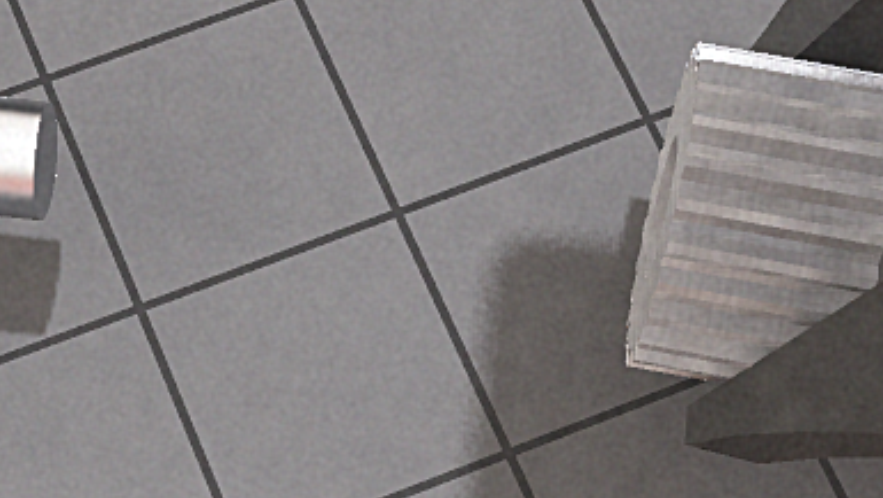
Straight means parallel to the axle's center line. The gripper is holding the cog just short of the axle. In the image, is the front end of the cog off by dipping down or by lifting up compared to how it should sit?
up

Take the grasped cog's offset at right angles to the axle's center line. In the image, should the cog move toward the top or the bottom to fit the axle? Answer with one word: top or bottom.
bottom

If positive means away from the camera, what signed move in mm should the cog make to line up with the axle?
-2 mm

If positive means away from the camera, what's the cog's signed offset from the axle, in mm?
+2 mm

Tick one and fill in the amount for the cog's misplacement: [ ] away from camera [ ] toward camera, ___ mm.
Away from camera, 2 mm

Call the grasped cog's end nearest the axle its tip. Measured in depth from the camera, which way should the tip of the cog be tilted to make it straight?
Toward the camera

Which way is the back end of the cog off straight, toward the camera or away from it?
Toward the camera, by 2.4°.
